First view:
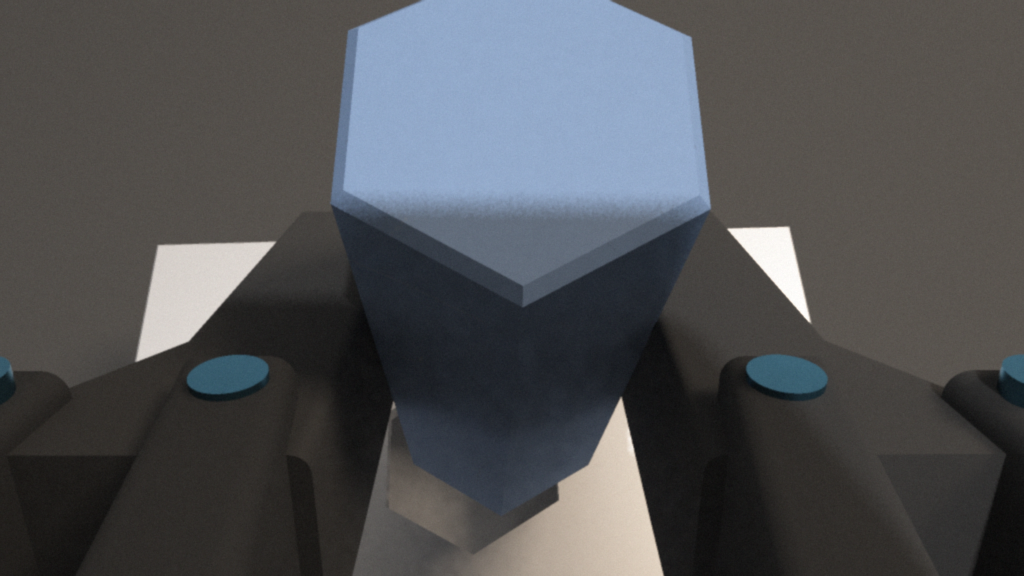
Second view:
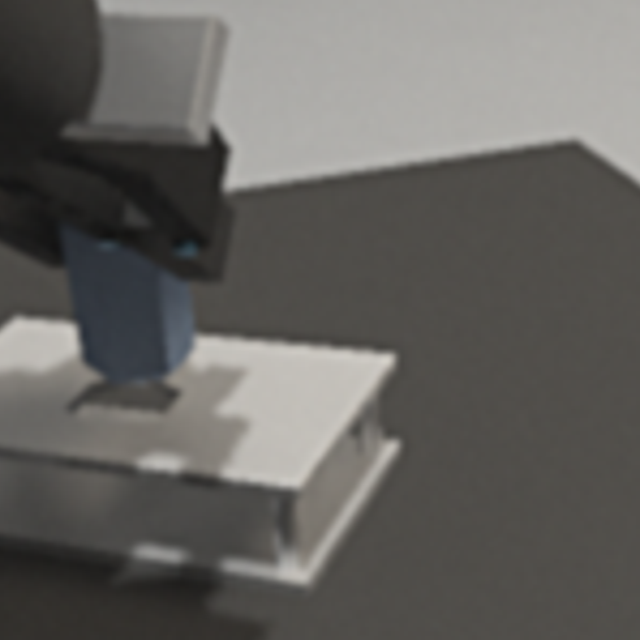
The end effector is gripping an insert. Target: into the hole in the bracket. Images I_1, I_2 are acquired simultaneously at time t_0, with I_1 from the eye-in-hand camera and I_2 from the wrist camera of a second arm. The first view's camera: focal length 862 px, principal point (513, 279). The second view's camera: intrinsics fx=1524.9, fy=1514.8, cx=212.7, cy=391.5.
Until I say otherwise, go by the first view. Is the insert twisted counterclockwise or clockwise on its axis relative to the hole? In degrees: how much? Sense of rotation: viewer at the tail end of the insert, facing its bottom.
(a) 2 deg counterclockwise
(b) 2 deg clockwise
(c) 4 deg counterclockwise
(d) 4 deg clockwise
b

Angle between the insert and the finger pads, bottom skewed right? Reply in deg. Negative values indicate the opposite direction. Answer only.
-1

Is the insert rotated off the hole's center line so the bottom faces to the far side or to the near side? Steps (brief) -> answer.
Bottom at (501, 417)
50 mm back along its center line: (513, 231)
If it were straight, that would be at (496, 192)
The difference has a component of 39.6 px to the near side
At about 10.94 px/mm, that's 39.6 / 10.94 = 3.6 mm
Its tail end leans asin(3.6 / 50) = 4° that way, so its bottom points to the far side
So: far side

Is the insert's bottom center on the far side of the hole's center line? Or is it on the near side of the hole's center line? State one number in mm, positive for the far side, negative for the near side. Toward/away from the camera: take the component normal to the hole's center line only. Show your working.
The first view: bottom at (501, 417), hole at (471, 454)
The second view: bottom at (139, 358), hole at (124, 400)
Let g be the gap along the axis, d the offset away from the first view's camera, and s the offset to the right in the first view
s ≈ 4.3 mm
In the first view it looks 4.2 mm out along the axis: 0.31 g + 0.95 d - 0.05 s = 4.2
In the second view it looks 8.6 mm out along the axis: 0.9 g + 0.39 d - 0.2 s = 8.6
Solving: g = 9.9 mm, d = 1.4 mm
So: 1.4

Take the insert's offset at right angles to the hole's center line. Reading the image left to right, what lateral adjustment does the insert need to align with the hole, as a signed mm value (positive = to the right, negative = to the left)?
-4.3 mm

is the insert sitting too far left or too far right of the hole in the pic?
too far right

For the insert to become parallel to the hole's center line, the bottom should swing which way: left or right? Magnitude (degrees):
right, 1 deg
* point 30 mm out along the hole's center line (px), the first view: (461, 367)
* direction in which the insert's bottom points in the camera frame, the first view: [-0.03, 0.42, 0.91]
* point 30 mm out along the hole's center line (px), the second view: (107, 274)
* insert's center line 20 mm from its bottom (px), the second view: (127, 276)
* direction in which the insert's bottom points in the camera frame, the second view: [0.10, 0.86, 0.51]
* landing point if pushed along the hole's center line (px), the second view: (144, 398)
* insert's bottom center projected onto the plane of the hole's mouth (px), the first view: (502, 442)

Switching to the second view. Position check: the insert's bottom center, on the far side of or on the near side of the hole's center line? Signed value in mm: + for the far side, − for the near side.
-0.7
